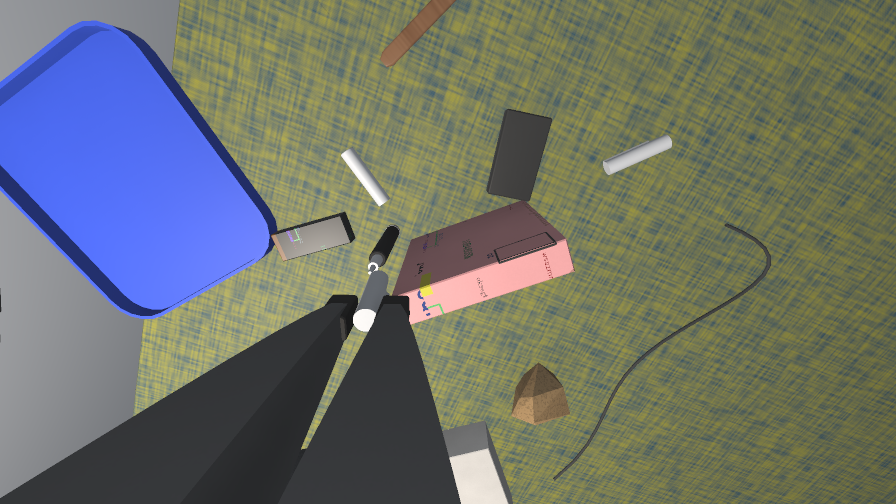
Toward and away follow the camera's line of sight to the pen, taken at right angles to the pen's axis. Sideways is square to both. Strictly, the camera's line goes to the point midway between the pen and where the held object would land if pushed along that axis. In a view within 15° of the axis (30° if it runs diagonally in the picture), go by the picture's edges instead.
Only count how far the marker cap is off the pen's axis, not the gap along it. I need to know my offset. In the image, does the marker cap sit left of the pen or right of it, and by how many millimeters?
Right of it, 5.3 mm
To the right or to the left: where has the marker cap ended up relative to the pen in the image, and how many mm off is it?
To the right, 5.3 mm
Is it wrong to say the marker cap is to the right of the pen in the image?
No
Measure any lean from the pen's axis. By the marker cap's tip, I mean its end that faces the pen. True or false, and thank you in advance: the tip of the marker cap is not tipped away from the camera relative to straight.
False
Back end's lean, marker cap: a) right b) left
a
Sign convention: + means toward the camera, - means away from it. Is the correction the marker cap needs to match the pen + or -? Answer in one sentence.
The correction is -.
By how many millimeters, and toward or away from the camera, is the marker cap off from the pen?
3.6 mm toward the camera.
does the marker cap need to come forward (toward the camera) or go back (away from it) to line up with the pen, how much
back, 3.6 mm
